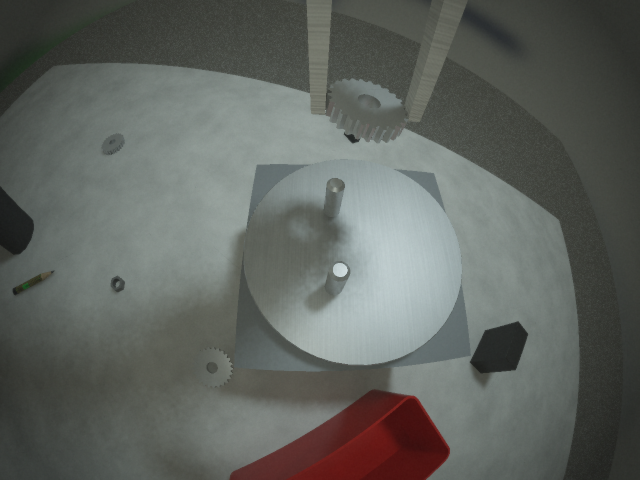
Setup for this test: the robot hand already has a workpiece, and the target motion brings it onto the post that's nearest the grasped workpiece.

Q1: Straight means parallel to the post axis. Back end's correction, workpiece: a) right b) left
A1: b
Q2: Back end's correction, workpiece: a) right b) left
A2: b
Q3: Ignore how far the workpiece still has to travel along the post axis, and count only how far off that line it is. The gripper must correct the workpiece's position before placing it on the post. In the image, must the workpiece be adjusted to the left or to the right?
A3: To the left
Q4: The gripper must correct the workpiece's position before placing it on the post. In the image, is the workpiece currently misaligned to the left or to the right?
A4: To the right
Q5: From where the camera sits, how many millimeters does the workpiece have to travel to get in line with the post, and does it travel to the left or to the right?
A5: 8.1 mm, to the left
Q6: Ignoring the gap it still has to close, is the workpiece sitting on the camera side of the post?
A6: No
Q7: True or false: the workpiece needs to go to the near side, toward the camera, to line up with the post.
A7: True
